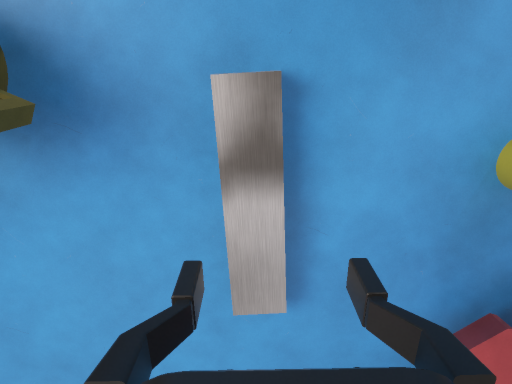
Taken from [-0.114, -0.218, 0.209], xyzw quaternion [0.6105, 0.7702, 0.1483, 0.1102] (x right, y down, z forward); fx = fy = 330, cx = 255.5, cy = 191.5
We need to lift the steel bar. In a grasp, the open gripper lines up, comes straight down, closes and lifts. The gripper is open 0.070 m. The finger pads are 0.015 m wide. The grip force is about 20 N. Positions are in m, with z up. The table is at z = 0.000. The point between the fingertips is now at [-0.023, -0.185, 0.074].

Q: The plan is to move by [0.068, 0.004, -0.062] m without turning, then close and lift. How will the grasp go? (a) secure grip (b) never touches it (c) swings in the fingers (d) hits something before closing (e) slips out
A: c

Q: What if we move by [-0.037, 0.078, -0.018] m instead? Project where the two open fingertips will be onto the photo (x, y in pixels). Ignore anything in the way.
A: [368, 224] and [502, 222]

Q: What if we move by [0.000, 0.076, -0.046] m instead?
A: [331, 255] and [441, 253]

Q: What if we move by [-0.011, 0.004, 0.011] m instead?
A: [214, 271] and [371, 269]

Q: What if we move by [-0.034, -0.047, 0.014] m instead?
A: [96, 205] and [273, 202]

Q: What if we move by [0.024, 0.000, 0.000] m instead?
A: [195, 313] and [332, 311]

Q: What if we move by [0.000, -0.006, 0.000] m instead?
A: [190, 273] and [335, 271]

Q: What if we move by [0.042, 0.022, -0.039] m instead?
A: [234, 298] and [342, 297]
